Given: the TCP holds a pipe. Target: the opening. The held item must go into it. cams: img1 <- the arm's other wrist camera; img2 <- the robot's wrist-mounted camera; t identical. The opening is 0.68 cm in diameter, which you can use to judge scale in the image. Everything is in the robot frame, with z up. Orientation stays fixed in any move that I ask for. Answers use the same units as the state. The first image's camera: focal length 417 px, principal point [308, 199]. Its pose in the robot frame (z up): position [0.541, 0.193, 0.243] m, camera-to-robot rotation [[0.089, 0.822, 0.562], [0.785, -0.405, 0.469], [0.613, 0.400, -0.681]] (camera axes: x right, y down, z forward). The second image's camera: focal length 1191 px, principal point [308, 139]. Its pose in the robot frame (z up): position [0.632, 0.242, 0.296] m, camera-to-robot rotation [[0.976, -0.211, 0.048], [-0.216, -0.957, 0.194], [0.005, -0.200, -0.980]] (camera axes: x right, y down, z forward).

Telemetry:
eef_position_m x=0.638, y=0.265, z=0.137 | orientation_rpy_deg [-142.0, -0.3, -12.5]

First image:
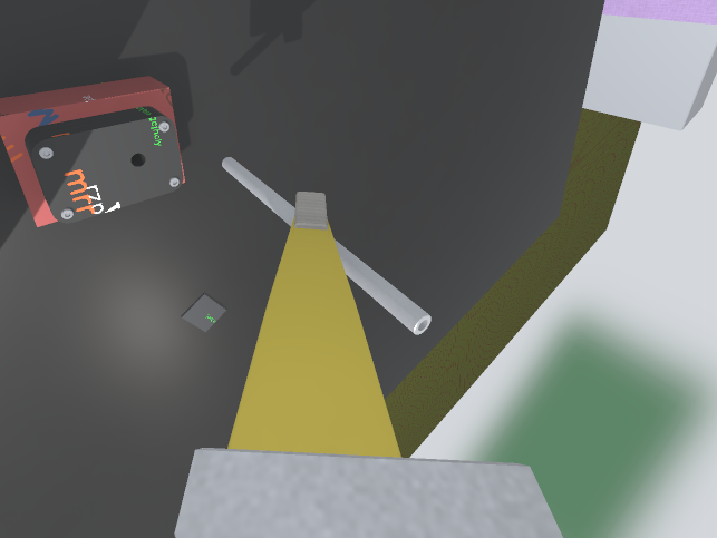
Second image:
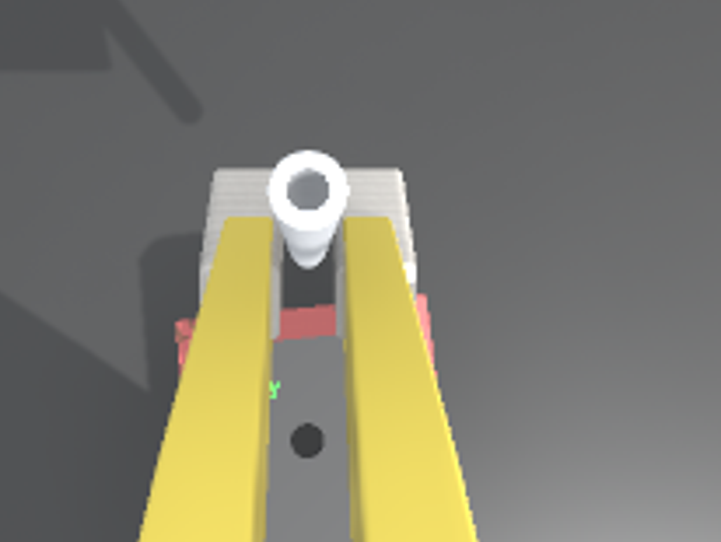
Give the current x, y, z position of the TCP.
x=0.638, y=0.265, z=0.137
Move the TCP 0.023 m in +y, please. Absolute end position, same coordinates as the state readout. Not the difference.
x=0.638, y=0.288, z=0.137
